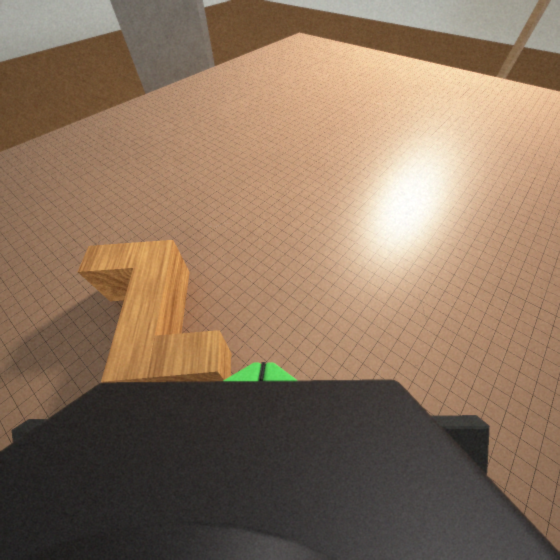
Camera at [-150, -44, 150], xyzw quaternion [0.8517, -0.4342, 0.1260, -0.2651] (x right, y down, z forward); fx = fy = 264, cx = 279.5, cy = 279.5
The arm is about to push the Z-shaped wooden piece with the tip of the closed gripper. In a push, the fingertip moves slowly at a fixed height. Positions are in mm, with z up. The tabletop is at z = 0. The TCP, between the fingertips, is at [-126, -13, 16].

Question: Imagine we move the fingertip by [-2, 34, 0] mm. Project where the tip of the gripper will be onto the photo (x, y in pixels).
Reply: [211, 335]

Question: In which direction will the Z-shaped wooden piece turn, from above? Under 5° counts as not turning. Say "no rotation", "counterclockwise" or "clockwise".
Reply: no rotation
